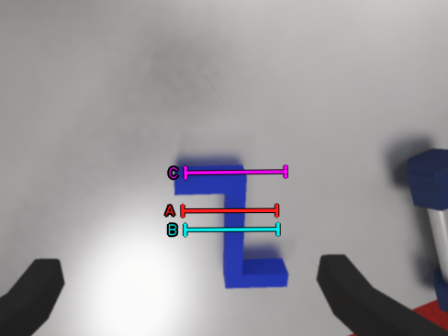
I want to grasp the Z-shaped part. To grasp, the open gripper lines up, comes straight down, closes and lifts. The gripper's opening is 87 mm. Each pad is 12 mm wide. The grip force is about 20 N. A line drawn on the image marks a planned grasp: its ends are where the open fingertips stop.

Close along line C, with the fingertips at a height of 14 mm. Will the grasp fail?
Yes
